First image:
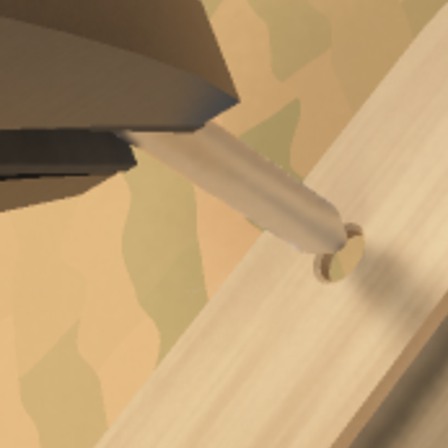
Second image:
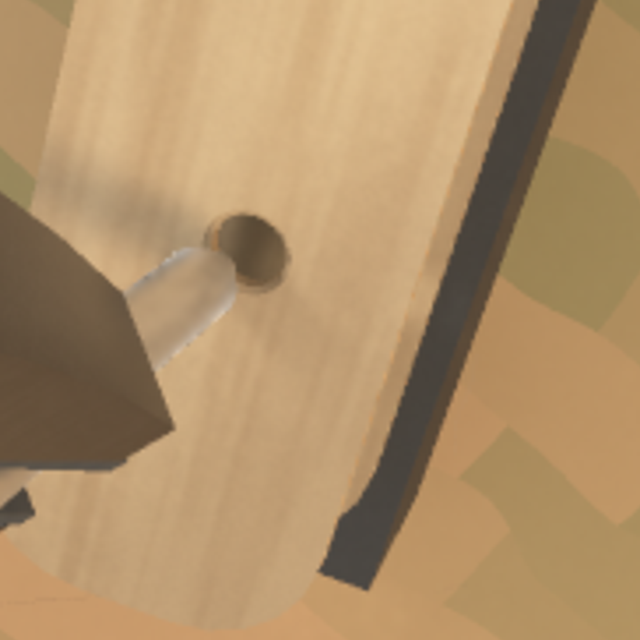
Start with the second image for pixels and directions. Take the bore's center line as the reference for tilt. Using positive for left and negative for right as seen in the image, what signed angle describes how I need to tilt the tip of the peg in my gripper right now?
5°

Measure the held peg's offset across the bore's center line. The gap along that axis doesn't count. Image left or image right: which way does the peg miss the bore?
Image left
